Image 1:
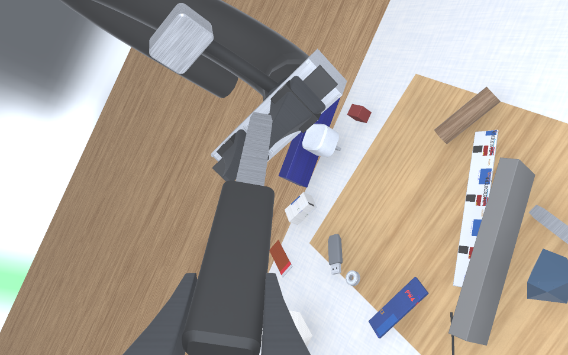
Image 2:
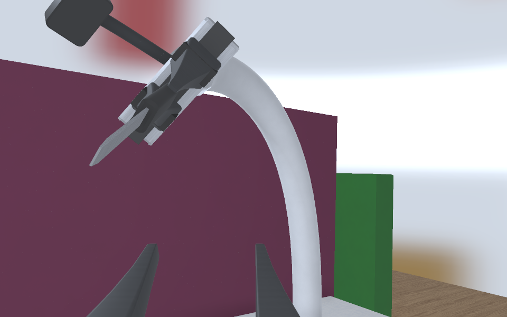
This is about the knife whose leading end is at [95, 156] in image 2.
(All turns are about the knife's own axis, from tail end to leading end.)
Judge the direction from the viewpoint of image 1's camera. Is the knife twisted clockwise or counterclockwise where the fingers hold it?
clockwise
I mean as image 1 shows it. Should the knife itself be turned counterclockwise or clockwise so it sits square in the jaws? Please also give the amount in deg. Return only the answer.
10° counterclockwise
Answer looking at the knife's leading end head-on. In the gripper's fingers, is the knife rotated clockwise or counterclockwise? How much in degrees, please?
10° counterclockwise
